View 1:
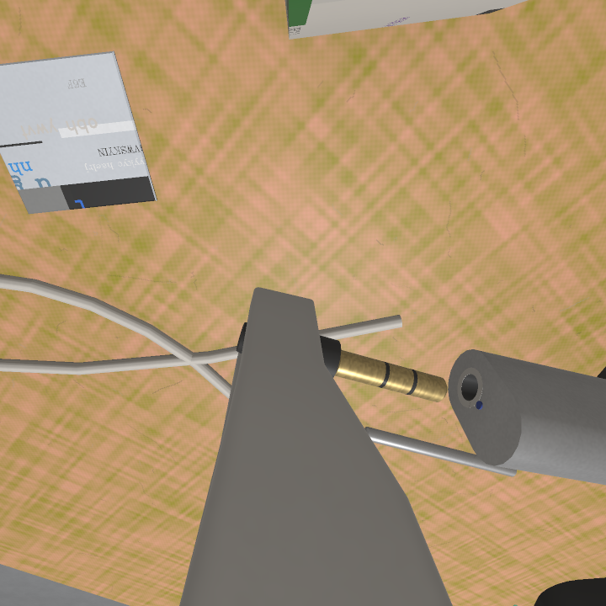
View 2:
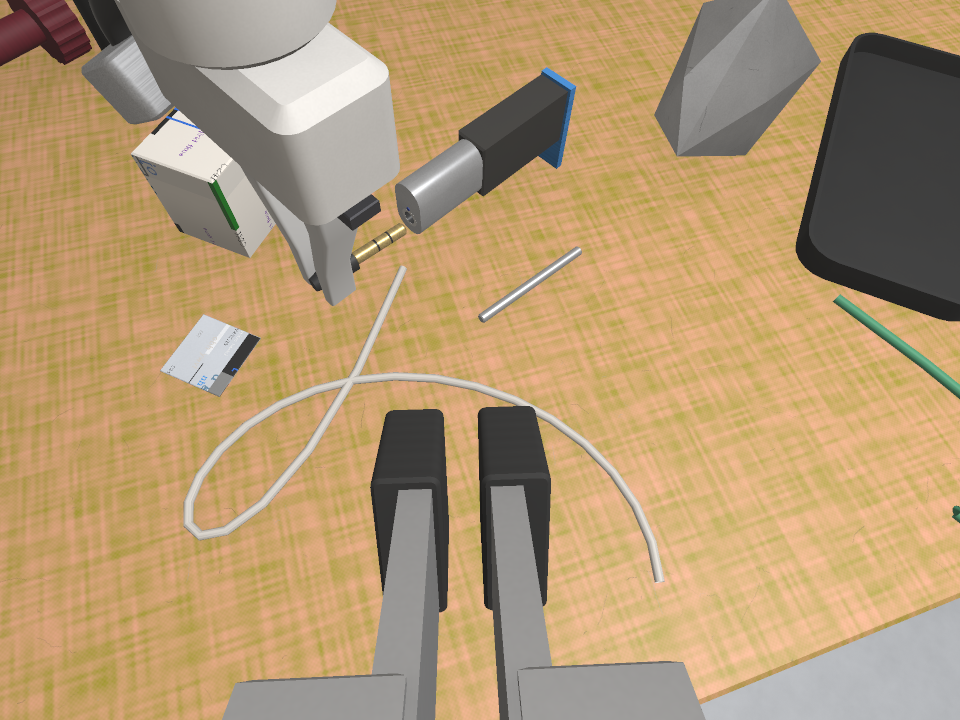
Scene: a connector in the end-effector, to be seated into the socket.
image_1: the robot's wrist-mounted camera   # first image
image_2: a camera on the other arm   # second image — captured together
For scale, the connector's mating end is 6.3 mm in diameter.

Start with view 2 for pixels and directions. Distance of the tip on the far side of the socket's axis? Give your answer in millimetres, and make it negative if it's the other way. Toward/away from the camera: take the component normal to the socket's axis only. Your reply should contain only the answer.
-1.5
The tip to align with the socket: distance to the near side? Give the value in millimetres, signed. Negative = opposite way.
-1.5
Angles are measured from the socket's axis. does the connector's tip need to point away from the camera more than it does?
yes
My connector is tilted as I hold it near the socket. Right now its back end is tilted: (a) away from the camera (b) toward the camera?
a
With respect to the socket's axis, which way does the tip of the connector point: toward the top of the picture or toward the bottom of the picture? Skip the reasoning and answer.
down
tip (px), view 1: (441, 390)
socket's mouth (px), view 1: (469, 387)
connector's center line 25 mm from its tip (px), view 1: (351, 366)
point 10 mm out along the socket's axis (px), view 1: (433, 379)
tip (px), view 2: (403, 227)
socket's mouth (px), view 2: (409, 217)
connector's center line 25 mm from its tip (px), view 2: (361, 254)
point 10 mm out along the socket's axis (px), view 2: (394, 228)
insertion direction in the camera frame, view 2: [0.70, -0.62, 0.35]
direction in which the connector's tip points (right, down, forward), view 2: [0.75, -0.57, 0.33]
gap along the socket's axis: 6.3 mm
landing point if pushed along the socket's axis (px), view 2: (413, 221)
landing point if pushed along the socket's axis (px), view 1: (463, 394)
